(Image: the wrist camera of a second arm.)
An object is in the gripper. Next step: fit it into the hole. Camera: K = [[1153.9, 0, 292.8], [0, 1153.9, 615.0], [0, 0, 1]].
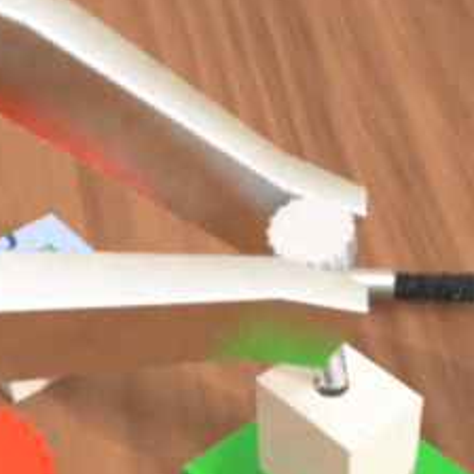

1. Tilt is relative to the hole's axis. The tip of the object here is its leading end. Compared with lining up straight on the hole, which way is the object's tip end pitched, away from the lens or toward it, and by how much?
Away from the lens, 11°
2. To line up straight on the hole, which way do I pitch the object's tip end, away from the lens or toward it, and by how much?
Toward the lens, 11°
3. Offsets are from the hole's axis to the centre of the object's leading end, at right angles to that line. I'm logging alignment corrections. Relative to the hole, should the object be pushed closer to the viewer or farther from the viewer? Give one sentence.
It should be pushed closer to the viewer.
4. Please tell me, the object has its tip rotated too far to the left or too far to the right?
Too far to the right.
